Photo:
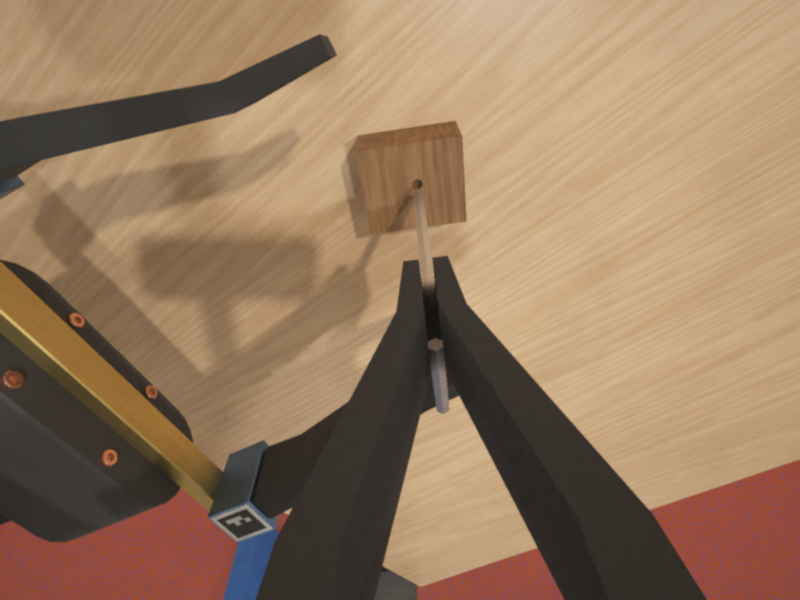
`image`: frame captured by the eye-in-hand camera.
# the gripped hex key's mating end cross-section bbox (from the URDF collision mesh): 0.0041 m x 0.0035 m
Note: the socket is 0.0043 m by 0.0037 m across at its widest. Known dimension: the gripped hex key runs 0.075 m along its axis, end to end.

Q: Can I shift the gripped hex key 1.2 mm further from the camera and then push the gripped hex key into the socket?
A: No. That move goes the wrong way. Tilt the gripped hex key's back end 7 degrees nearer to the camera, pivoting on its tip. Move the gripped hex key 1.2 mm nearer to the camera. Then guide it straight in.
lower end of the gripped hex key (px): (418, 195)
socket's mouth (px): (417, 184)
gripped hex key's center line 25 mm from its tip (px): (423, 235)
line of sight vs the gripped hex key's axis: 30 degrees
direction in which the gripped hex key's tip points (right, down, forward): [-0.02, -0.69, 0.72]
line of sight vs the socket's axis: 22 degrees
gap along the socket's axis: 7.3 mm
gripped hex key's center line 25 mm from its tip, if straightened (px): (422, 227)
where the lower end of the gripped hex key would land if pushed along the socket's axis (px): (417, 187)
